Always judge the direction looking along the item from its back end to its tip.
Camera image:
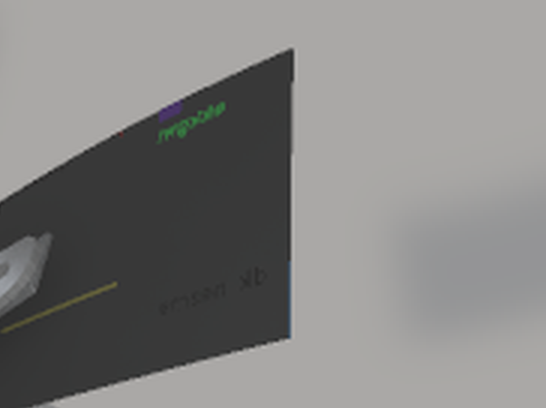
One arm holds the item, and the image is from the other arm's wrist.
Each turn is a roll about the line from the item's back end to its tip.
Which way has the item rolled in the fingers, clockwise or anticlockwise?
clockwise
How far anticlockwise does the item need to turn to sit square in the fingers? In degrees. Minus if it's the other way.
15.9
